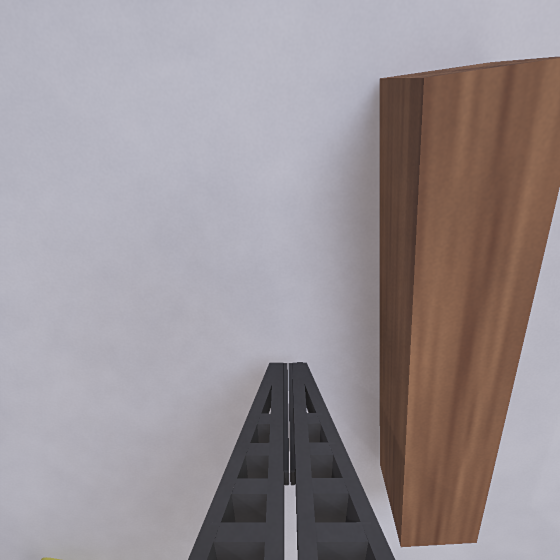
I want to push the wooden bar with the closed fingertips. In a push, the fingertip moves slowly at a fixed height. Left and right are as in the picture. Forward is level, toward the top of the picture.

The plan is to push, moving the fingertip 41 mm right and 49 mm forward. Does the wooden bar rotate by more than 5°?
Yes

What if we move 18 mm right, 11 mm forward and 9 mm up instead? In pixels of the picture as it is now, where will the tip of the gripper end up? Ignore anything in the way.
(353, 362)

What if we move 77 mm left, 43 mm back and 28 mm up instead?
(30, 542)

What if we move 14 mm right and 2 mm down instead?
(333, 365)
